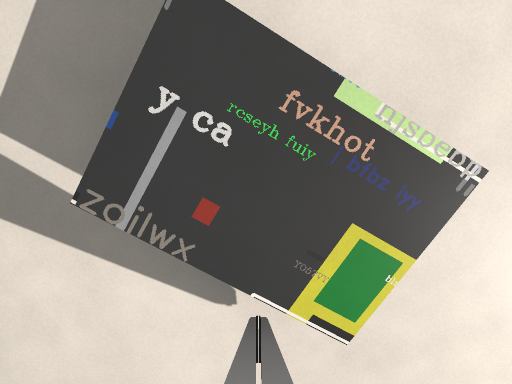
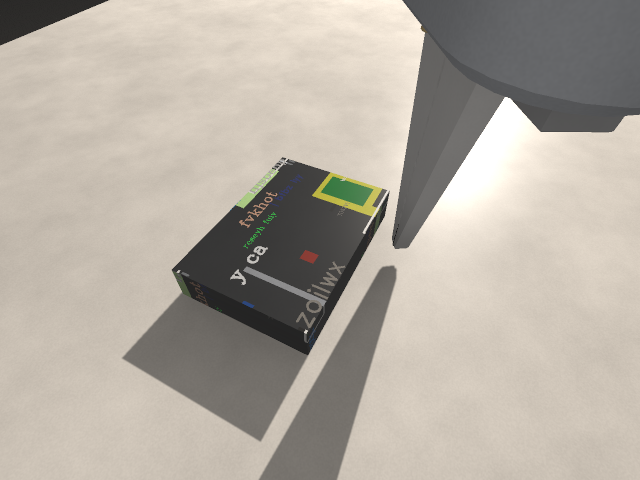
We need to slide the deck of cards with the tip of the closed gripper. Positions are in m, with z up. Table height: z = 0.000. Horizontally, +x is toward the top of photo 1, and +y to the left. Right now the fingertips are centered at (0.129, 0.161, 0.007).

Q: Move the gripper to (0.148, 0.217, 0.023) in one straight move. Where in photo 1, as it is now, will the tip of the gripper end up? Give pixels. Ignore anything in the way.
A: (75, 307)

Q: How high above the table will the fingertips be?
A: 0.023 m

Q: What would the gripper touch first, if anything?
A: Nothing

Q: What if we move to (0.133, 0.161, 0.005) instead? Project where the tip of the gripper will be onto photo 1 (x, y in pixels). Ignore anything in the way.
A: (258, 311)

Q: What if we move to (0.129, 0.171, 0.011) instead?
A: (230, 331)

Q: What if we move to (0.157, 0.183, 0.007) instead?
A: (194, 254)
